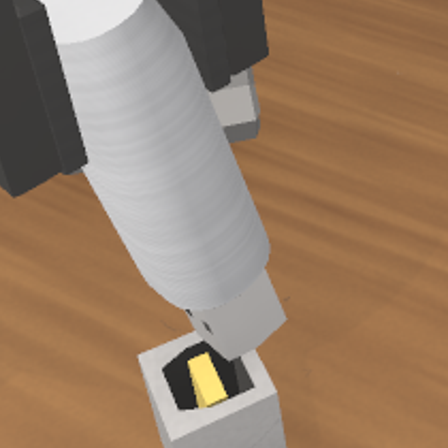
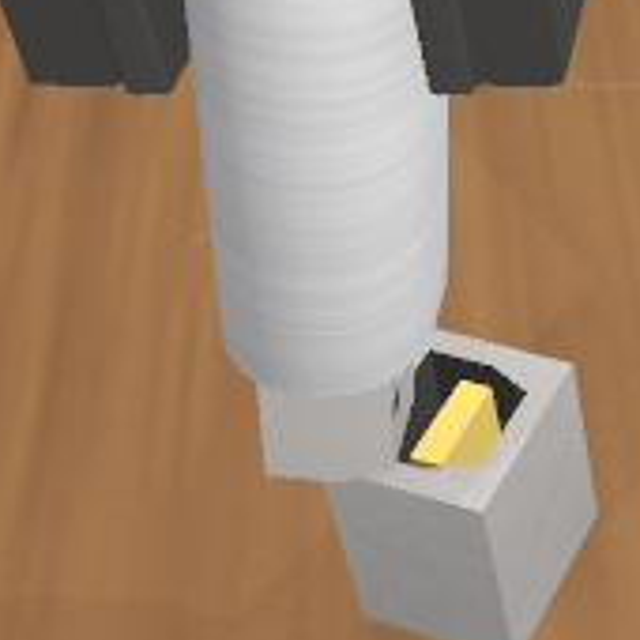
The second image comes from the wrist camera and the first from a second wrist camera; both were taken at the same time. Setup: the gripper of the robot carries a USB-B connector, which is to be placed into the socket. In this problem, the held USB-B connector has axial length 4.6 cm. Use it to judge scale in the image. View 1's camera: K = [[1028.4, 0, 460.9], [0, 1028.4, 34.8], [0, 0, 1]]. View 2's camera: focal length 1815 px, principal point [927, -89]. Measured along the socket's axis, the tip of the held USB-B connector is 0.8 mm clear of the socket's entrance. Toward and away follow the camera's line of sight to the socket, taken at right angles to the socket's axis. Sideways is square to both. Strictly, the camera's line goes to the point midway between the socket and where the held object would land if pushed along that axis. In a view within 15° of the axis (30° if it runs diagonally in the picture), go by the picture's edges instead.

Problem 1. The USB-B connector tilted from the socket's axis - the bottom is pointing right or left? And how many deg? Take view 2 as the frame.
7° left
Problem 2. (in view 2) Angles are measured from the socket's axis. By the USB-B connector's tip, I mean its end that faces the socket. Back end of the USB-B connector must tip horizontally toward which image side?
Left
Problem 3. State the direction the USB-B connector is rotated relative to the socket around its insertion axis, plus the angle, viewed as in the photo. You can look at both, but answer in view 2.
counterclockwise, 18°
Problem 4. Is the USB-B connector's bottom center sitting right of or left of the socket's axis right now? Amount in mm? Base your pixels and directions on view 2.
6.2 mm left
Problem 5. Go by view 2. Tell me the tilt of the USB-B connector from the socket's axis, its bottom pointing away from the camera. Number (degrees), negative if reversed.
6
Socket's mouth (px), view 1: [206, 373]
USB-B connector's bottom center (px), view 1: [239, 325]
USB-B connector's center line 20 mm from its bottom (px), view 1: [181, 207]
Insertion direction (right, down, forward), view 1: [0.00, 0.82, 0.57]
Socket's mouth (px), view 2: [449, 413]
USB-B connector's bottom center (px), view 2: [344, 428]
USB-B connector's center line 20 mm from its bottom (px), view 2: [333, 208]
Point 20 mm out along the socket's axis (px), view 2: [395, 181]
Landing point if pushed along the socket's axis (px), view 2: [347, 436]
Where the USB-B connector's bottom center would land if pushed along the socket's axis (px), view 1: [240, 330]
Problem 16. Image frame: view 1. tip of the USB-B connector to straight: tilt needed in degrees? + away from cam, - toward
-2°
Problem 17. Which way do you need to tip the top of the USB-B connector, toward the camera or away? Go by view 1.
away
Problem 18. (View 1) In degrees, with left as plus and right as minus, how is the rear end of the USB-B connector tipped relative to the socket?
+9°
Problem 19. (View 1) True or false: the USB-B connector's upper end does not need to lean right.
false
